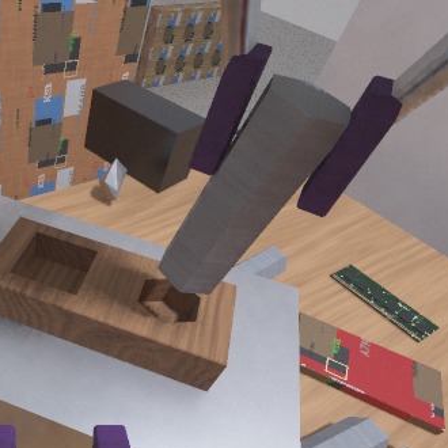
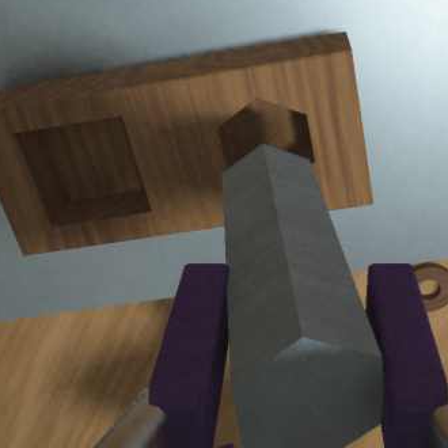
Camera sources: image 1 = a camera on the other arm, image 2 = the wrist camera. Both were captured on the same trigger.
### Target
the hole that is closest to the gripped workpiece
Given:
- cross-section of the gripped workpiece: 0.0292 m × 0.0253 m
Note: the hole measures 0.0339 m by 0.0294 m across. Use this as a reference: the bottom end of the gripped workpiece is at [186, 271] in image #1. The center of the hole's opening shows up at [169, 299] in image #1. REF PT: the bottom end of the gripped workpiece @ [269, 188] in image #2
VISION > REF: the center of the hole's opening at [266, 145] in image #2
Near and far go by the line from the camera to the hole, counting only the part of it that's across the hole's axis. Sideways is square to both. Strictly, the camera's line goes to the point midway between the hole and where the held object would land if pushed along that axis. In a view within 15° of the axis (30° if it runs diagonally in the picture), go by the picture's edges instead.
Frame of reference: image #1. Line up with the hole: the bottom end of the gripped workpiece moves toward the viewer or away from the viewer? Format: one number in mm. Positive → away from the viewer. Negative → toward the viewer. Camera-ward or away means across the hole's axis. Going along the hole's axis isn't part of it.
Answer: +3.3

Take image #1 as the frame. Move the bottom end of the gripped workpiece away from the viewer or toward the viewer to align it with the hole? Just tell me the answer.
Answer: Away

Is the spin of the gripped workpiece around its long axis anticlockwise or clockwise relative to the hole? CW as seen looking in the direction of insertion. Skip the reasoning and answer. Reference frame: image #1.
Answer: Clockwise

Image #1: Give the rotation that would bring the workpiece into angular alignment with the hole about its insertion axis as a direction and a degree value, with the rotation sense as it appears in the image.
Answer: anticlockwise 4 deg

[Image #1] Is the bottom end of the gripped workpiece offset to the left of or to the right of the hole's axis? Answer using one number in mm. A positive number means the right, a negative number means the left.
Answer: +1.7

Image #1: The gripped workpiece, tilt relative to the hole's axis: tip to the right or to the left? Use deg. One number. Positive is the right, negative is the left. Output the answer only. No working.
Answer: -8

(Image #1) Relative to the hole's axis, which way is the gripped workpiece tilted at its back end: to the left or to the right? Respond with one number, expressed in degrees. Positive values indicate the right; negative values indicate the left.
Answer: +8
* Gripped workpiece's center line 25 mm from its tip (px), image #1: [216, 229]
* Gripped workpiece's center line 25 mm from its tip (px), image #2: [278, 235]
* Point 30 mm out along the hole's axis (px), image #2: [261, 191]
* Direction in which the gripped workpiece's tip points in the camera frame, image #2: [-0.14, -0.37, 0.92]
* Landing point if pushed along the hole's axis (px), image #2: [272, 154]
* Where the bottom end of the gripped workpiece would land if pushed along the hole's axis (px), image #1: [170, 305]

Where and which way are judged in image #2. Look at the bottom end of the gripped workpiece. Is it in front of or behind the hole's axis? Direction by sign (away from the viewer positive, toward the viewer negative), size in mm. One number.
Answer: +2.9
